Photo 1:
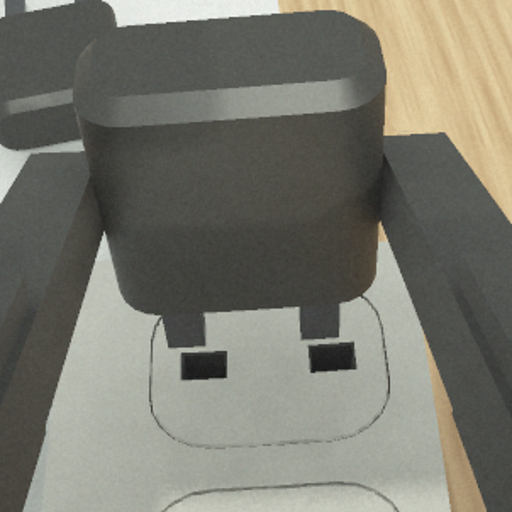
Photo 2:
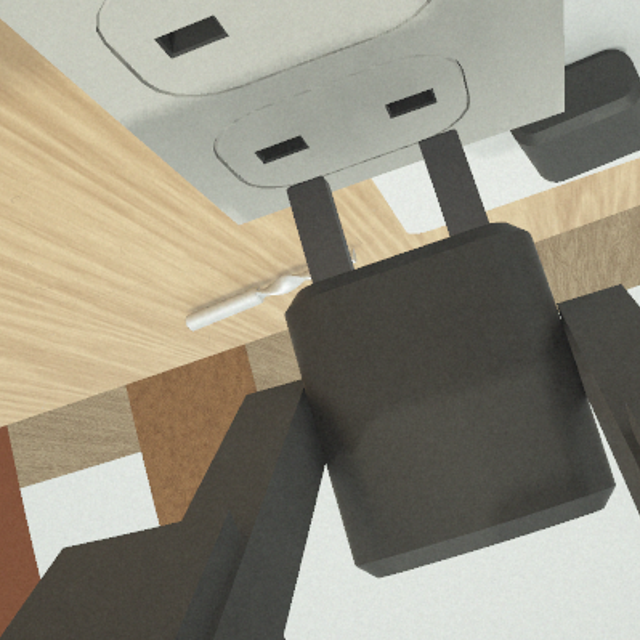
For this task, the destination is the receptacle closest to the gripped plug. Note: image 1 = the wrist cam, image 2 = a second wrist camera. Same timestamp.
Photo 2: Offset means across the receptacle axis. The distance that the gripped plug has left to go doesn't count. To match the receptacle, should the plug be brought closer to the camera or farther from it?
Closer
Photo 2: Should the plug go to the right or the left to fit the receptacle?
It should go to the left.
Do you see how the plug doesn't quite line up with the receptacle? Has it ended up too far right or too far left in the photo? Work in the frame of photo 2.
It's ended up too far right.
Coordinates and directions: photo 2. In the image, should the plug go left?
Yes
